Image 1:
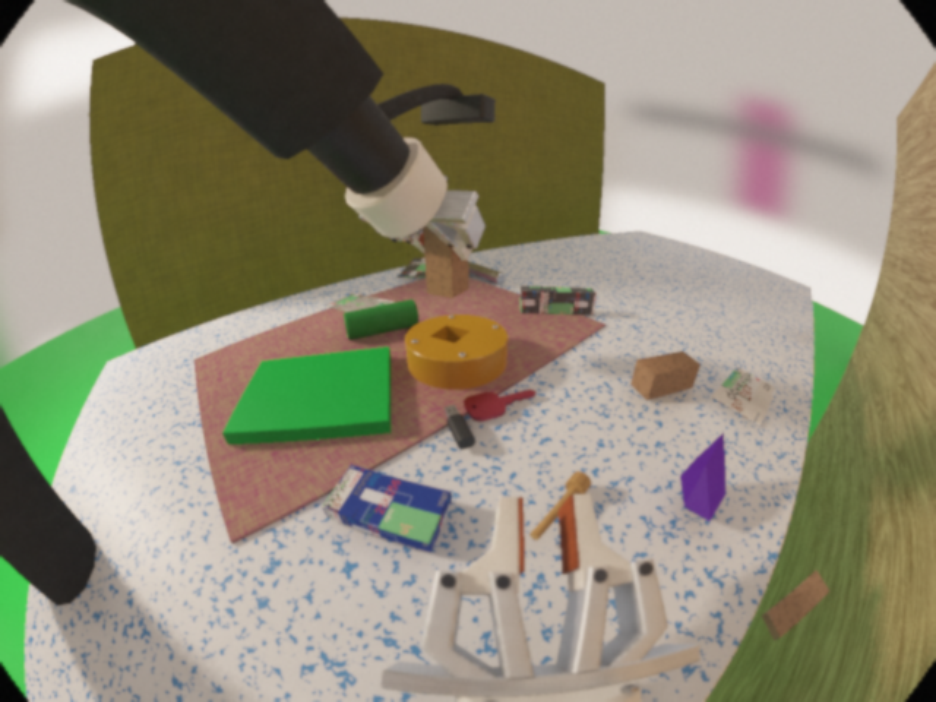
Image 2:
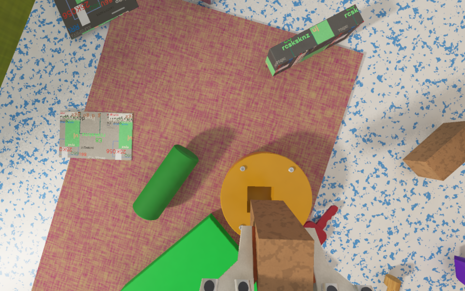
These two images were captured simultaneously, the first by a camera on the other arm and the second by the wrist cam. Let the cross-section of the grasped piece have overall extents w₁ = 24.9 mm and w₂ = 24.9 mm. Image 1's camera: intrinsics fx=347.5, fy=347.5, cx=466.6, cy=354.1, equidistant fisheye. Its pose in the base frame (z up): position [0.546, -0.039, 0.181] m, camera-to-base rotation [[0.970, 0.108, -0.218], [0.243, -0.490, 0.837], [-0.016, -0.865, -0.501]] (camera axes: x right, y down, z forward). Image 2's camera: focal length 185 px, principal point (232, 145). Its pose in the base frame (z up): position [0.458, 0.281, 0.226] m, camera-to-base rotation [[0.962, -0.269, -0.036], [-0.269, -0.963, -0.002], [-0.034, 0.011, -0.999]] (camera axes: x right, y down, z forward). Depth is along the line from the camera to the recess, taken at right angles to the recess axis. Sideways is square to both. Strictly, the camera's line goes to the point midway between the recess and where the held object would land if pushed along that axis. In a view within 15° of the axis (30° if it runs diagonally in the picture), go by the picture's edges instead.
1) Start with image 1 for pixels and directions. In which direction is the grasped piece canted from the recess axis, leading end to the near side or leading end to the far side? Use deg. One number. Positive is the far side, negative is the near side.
0

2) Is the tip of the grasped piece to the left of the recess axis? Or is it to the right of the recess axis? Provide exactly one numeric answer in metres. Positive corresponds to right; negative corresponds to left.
0.000
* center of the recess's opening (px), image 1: (450, 333)
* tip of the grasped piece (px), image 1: (448, 291)
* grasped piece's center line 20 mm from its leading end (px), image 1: (447, 268)
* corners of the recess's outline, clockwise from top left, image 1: (429, 336), (446, 325), (470, 331), (454, 343)
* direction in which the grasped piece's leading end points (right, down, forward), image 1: [0.01, 0.87, 0.50]
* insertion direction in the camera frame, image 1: [0.02, 0.87, 0.50]
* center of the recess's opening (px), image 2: (260, 199)
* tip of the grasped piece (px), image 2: (266, 216)
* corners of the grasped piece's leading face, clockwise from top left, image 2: (250, 199), (283, 200), (282, 232), (249, 231)
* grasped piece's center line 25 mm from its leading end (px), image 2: (272, 231)
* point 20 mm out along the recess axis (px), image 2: (263, 206)
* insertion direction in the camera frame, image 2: [0.03, -0.01, 1.00]
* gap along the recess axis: 0.040 m
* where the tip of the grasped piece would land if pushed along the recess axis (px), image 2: (260, 200)
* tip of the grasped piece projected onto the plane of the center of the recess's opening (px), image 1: (449, 334)
